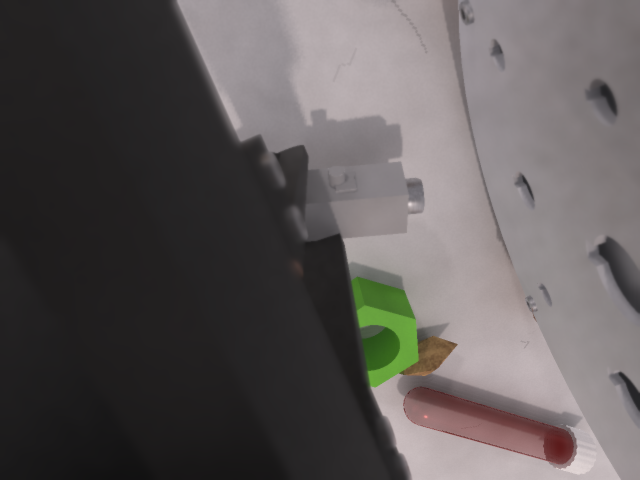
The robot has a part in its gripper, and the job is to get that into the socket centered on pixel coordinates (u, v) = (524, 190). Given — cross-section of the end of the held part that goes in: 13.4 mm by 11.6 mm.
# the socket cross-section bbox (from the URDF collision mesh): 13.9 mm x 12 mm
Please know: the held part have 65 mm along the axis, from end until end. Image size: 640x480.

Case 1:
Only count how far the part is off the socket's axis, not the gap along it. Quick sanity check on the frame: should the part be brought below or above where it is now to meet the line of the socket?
Below
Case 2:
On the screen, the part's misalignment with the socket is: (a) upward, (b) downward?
(a) upward
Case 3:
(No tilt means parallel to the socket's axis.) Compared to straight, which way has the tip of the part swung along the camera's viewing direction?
Away from the camera
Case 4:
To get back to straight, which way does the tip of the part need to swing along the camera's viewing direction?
Toward the camera
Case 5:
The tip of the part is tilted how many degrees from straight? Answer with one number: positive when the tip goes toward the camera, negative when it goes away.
-4°
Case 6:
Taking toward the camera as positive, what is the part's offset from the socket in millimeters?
-18.9 mm
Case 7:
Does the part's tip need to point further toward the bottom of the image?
No
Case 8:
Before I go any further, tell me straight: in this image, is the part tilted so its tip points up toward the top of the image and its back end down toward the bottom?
No
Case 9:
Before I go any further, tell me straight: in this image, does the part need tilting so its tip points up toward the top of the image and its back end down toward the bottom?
Yes
